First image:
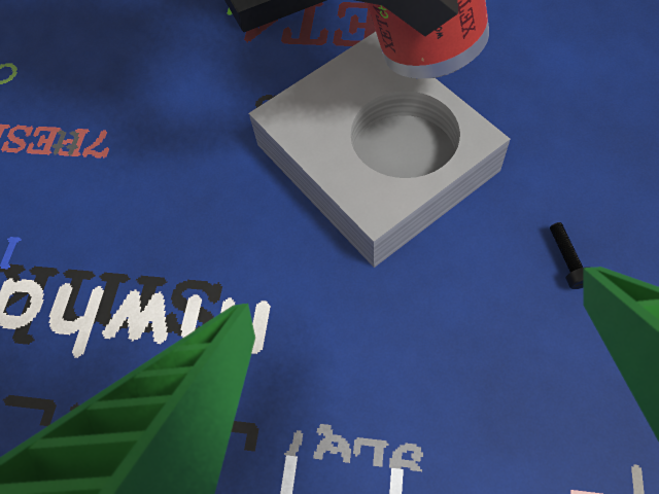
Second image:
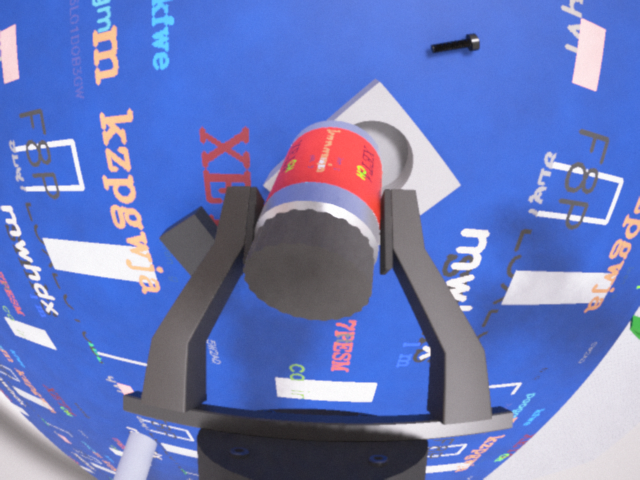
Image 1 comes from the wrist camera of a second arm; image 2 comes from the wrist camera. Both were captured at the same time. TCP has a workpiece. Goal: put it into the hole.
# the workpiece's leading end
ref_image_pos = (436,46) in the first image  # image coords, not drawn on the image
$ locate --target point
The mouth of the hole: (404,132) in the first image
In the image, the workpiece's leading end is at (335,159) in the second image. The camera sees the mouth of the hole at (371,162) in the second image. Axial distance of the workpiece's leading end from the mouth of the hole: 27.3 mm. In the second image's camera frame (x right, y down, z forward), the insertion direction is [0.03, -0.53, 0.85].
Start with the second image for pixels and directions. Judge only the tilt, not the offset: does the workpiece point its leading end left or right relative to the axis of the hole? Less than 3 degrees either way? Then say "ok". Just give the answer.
Right
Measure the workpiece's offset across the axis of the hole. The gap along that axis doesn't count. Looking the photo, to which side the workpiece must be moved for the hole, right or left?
Right
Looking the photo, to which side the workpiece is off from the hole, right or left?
Left
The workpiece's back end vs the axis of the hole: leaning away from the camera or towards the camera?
Away
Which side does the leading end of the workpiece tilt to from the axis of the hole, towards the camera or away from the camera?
Towards
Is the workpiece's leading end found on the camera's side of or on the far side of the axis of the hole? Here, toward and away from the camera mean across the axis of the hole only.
Camera's side
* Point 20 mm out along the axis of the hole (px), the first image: (407,97)
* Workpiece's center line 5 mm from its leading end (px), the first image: (433,34)
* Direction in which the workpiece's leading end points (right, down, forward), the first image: [0.32, 0.56, 0.77]
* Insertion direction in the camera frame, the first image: [0.07, 0.46, 0.88]
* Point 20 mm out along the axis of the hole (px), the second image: (375,176)
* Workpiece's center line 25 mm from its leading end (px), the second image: (326,198)
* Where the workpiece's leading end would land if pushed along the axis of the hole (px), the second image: (336,142)
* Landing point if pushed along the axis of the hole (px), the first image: (430,98)
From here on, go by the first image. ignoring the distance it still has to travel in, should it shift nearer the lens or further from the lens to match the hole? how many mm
nearer the lens, 17.8 mm
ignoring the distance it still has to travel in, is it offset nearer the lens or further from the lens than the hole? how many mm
further from the lens, 17.8 mm
